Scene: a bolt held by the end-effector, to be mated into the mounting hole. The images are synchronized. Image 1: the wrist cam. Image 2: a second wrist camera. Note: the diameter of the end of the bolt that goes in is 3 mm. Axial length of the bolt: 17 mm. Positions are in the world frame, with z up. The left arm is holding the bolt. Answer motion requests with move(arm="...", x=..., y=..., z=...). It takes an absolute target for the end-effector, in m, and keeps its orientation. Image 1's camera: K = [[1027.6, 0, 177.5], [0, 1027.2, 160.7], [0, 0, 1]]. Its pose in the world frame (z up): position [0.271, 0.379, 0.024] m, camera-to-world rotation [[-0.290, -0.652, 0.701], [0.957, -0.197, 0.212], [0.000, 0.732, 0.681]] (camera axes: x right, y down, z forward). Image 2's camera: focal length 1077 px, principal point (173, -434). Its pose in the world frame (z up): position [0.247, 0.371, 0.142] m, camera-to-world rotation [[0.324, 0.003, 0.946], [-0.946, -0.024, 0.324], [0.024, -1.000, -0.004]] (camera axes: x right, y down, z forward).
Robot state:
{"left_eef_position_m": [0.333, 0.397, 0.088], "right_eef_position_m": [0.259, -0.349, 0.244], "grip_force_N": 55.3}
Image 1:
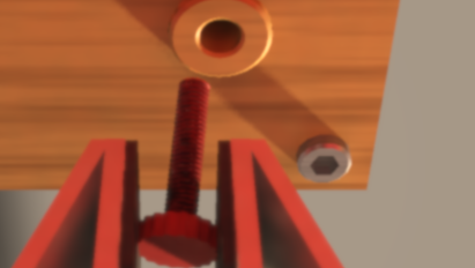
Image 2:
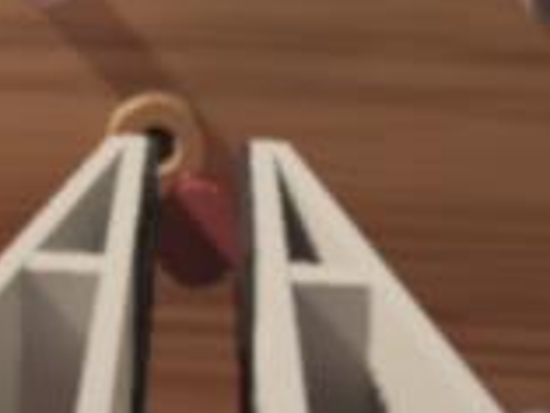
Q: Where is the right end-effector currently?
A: [0.259, -0.349, 0.244]
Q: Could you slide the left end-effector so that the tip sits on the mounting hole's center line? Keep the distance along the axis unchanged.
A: move(arm="left", x=0.332, y=0.400, z=0.088)
